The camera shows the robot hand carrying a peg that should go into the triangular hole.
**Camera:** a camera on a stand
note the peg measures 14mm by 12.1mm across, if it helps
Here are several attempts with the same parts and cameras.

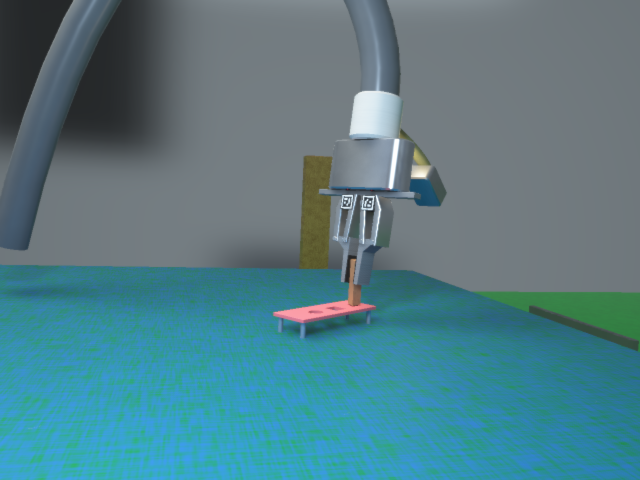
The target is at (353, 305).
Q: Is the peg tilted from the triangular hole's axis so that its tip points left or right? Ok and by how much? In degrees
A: 0.3° left
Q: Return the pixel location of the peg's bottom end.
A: (353, 304)
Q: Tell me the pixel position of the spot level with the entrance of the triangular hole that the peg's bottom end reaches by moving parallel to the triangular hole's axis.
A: (353, 305)
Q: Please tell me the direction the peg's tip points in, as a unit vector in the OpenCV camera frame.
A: [-0.05, 1.00, 0.08]

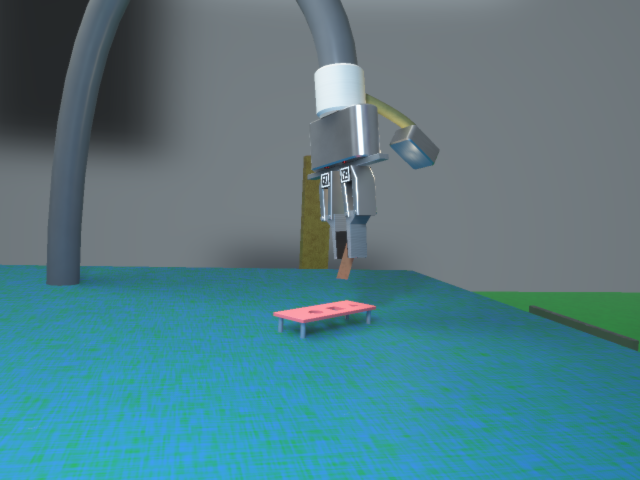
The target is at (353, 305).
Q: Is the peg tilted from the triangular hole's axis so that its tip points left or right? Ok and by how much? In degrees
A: 13.1° left
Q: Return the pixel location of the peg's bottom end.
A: (340, 277)
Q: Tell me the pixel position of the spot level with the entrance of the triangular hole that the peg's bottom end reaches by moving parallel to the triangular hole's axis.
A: (339, 303)
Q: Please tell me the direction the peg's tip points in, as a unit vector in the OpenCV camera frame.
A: [-0.26, 0.93, 0.28]

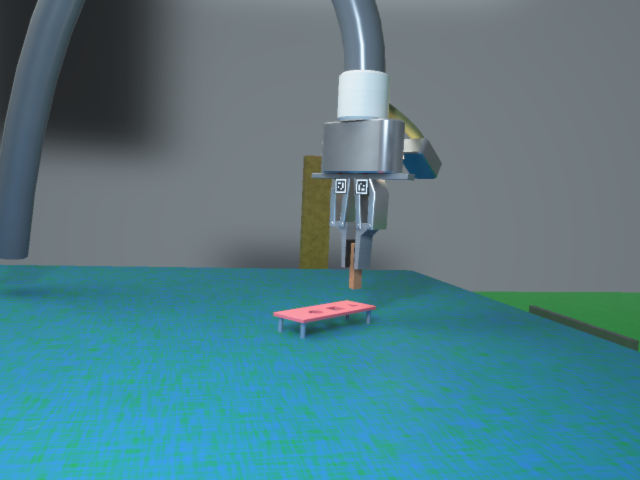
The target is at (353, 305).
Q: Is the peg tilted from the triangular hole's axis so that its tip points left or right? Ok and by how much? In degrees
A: 0.0°
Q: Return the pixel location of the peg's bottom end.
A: (354, 288)
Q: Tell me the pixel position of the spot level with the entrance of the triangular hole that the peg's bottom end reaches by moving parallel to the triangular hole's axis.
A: (353, 305)
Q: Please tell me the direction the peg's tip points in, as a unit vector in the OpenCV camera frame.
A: [-0.04, 1.00, 0.08]

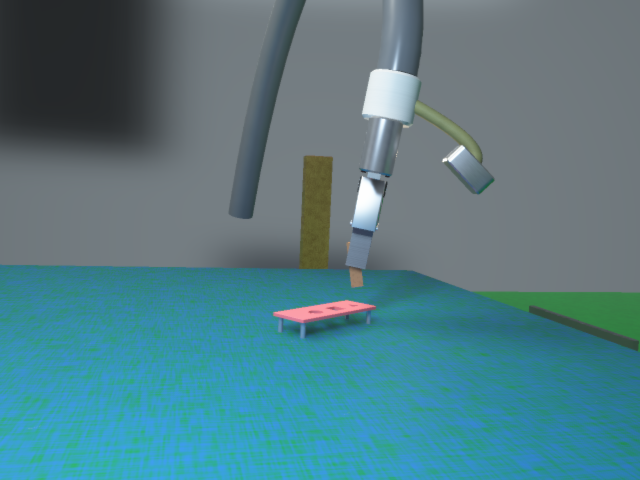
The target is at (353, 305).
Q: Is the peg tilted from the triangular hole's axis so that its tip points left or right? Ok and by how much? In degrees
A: 9.1° right
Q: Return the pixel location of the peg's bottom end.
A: (356, 286)
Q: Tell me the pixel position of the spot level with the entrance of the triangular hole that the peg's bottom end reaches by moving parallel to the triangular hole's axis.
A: (355, 305)
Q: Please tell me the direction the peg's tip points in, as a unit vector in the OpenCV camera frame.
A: [0.11, 0.99, 0.03]

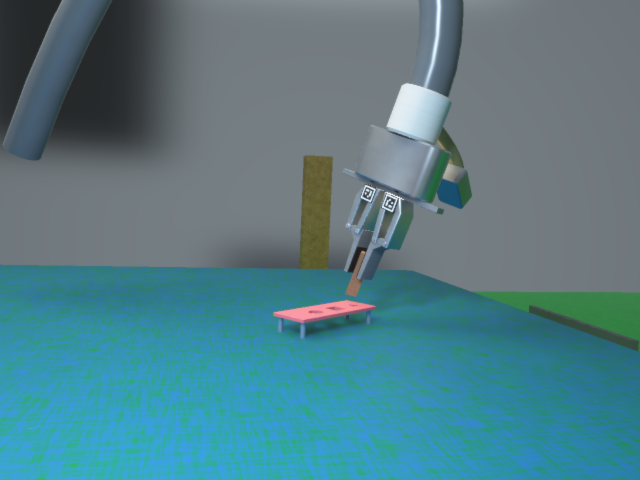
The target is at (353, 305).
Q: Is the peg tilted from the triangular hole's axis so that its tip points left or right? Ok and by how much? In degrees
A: 17.5° left
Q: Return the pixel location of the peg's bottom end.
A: (349, 294)
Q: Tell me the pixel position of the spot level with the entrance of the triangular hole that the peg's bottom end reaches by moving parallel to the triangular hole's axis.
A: (348, 304)
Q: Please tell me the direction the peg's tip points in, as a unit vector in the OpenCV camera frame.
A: [-0.34, 0.92, 0.19]

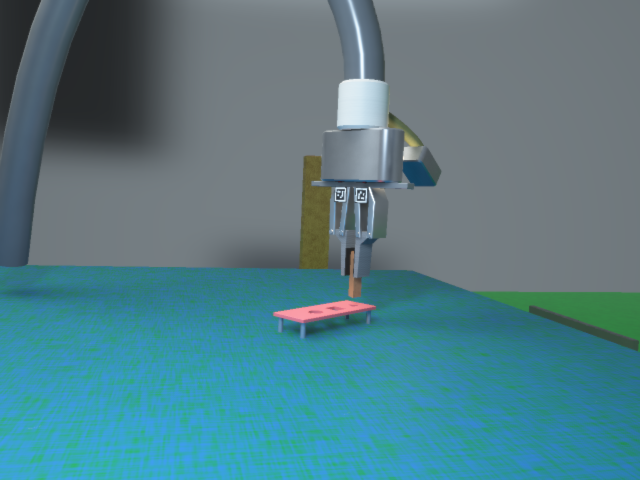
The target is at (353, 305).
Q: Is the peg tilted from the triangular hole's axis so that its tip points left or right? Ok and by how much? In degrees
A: 0.1° right
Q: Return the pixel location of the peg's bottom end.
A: (354, 296)
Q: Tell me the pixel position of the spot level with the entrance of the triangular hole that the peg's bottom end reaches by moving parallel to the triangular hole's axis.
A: (353, 305)
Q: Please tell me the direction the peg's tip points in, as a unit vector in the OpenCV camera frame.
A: [-0.04, 1.00, 0.08]

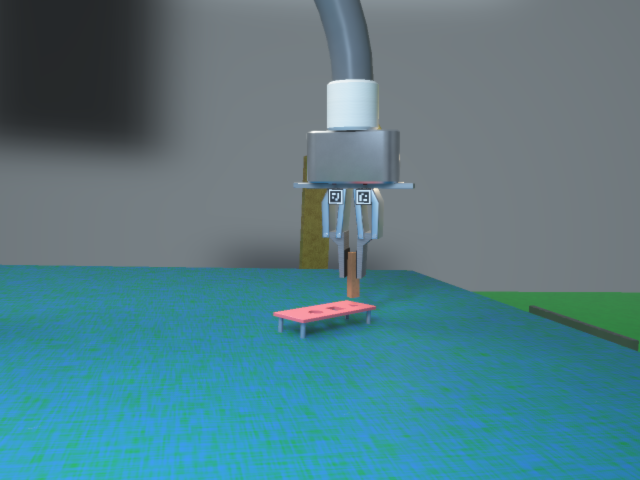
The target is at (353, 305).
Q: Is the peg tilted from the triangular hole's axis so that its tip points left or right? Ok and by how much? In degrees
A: 2.2° right
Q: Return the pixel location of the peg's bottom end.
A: (352, 297)
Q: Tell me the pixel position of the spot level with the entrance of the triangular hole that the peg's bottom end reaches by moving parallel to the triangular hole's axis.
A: (352, 304)
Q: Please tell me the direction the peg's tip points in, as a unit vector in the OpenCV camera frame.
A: [-0.01, 1.00, 0.04]

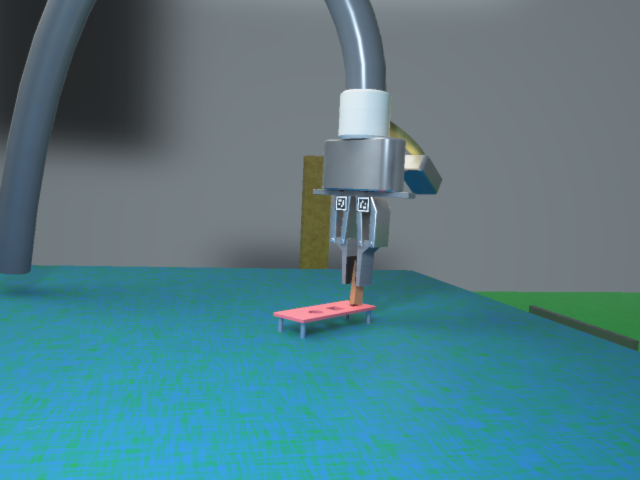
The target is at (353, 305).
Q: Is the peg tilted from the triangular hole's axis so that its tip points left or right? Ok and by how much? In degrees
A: 2.8° left
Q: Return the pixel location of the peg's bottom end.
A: (355, 304)
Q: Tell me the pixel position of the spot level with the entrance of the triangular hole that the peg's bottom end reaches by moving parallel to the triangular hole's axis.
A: (355, 306)
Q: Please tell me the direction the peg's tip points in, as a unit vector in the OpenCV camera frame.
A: [-0.11, 0.98, -0.19]
